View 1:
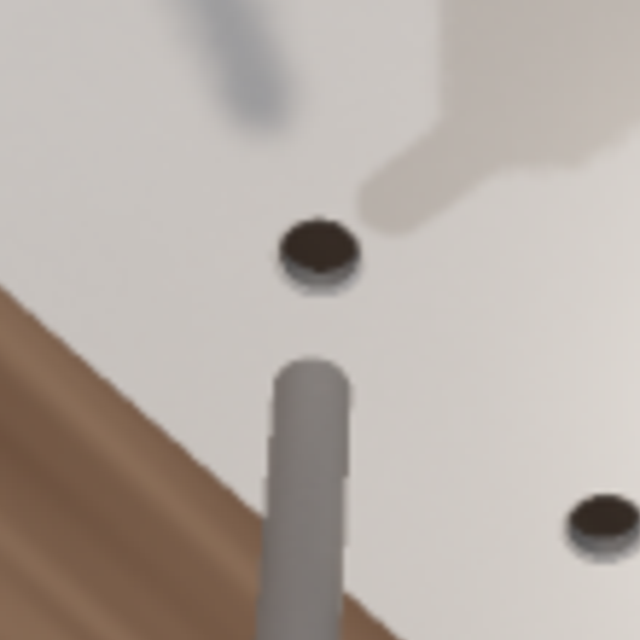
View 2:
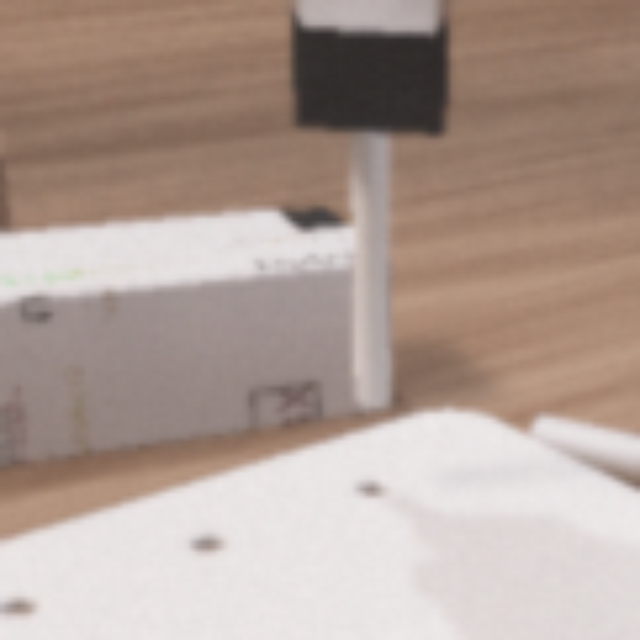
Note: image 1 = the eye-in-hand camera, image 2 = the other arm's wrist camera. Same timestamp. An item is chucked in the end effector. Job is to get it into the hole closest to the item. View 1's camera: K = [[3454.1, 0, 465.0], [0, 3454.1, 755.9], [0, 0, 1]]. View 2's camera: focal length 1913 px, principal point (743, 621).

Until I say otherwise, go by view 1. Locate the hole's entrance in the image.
(319, 257)
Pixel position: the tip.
(312, 384)
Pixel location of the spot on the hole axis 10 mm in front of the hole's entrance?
(313, 354)
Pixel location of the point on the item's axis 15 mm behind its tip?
(302, 548)
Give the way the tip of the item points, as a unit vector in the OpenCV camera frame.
[0.00, -0.66, 0.75]
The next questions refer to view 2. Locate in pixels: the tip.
(372, 400)
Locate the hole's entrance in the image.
(373, 487)
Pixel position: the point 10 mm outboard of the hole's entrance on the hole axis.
(372, 421)
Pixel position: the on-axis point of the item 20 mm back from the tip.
(371, 258)
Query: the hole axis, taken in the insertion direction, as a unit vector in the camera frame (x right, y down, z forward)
[-0.08, 0.87, 0.49]
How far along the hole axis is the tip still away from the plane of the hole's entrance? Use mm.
13.1 mm
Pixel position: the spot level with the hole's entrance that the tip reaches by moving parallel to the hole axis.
(373, 487)
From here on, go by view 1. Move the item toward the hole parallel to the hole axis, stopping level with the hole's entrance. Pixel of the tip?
(319, 256)
